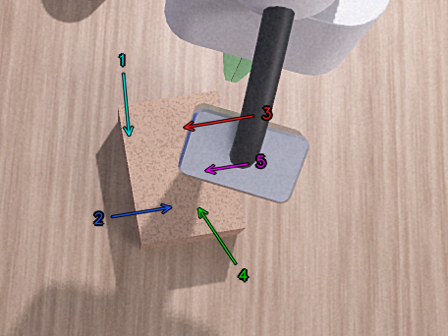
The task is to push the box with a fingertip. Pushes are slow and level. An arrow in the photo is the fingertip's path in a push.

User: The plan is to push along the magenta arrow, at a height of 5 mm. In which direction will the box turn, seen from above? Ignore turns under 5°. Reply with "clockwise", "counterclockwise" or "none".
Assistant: none
